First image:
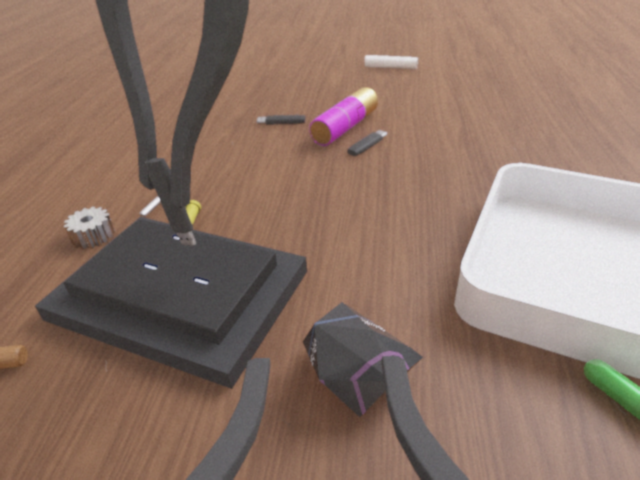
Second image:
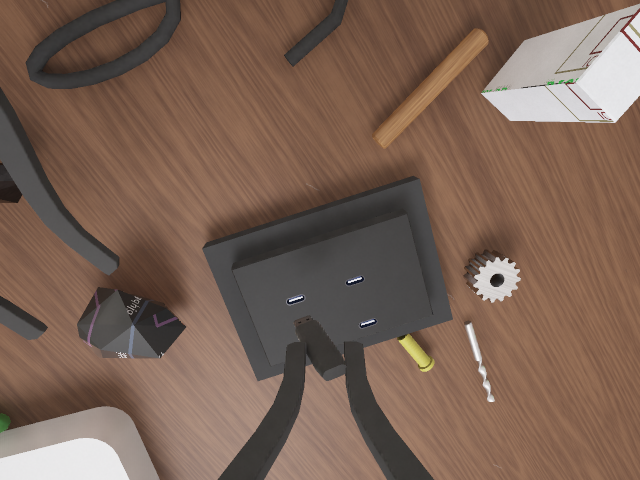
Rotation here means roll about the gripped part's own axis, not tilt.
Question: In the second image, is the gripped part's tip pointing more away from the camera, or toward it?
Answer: Away
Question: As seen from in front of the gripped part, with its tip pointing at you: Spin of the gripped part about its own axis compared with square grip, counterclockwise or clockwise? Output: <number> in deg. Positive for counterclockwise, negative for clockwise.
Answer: -11
